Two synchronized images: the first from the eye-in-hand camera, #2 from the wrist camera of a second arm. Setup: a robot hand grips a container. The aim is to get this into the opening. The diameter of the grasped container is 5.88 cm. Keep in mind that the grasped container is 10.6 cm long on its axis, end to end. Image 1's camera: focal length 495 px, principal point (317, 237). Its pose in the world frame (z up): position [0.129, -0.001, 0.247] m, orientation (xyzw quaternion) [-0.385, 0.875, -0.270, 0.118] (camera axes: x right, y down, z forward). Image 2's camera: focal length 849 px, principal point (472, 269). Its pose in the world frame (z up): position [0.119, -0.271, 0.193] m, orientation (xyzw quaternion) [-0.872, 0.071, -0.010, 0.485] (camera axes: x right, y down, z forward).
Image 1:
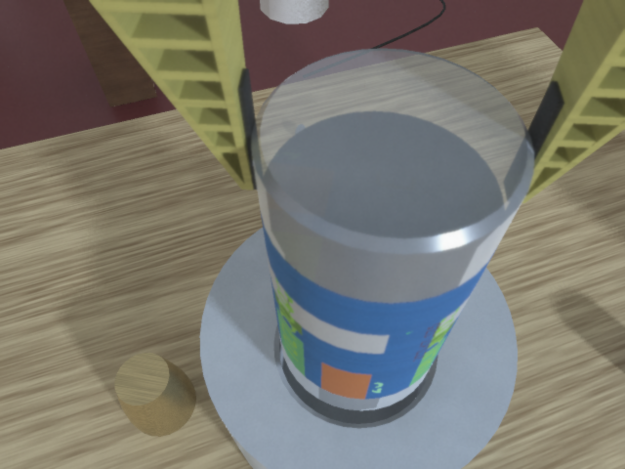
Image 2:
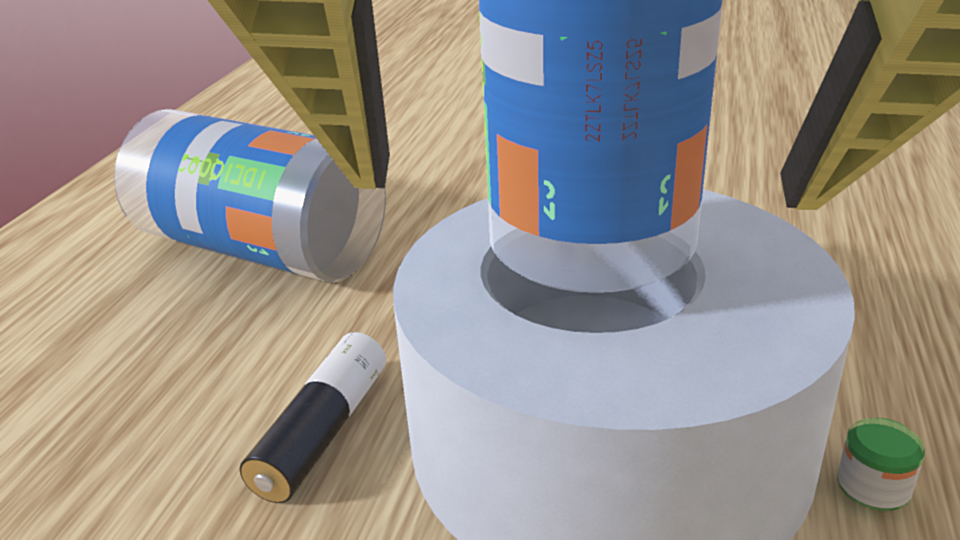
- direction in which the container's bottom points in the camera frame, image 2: [0.05, 0.85, 0.53]
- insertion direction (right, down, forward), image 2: [0.05, 0.85, 0.53]
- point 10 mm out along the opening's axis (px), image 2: (591, 237)
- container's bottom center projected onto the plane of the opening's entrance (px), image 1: (355, 343)
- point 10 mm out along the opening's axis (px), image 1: (357, 333)
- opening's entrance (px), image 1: (355, 343)
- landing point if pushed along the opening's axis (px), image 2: (591, 267)
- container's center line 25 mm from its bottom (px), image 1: (362, 304)
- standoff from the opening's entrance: 9.2 mm
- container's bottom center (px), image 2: (591, 239)
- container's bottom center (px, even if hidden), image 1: (357, 333)
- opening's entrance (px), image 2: (591, 267)
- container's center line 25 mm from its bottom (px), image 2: (593, 160)
